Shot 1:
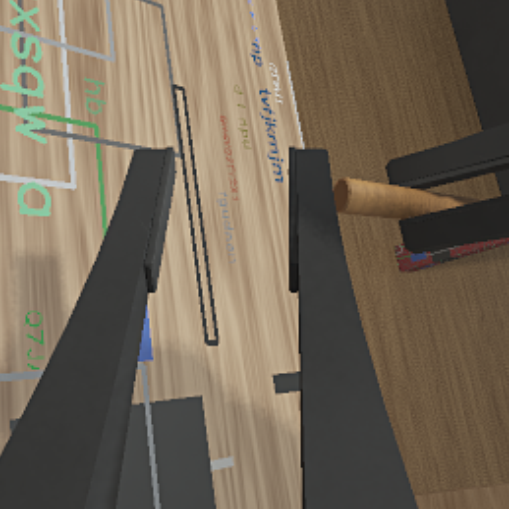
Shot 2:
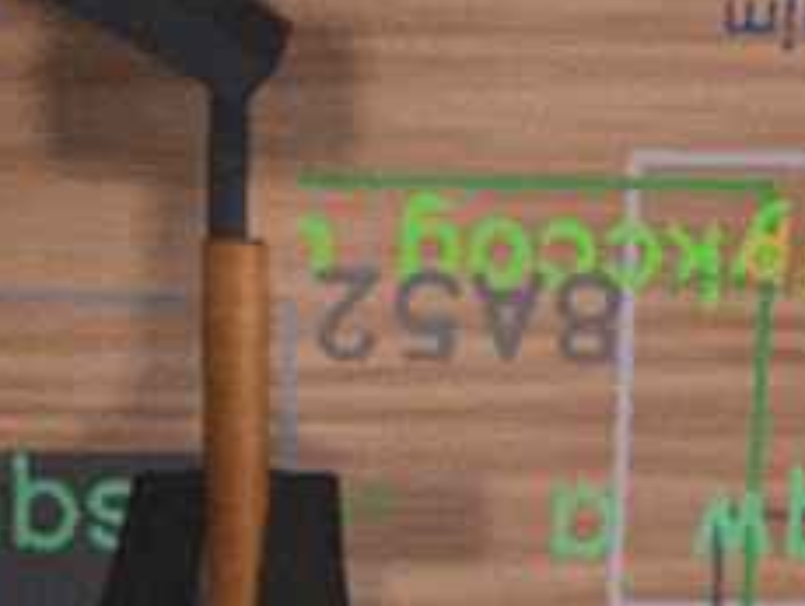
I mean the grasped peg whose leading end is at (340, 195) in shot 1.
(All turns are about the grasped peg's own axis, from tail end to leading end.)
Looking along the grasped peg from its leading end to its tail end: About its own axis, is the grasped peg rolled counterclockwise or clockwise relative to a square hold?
Clockwise

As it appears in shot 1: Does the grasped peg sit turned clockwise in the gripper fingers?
Yes

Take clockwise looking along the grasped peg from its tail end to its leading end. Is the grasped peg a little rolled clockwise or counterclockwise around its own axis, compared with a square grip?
Counterclockwise
